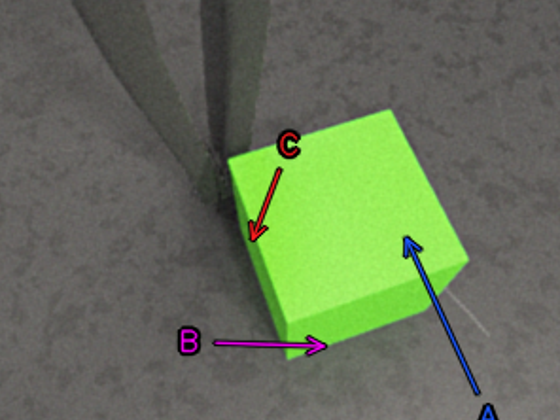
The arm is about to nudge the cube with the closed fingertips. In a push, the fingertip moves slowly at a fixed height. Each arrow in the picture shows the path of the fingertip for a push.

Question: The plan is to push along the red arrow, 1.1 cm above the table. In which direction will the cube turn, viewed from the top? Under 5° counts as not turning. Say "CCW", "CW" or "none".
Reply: CCW
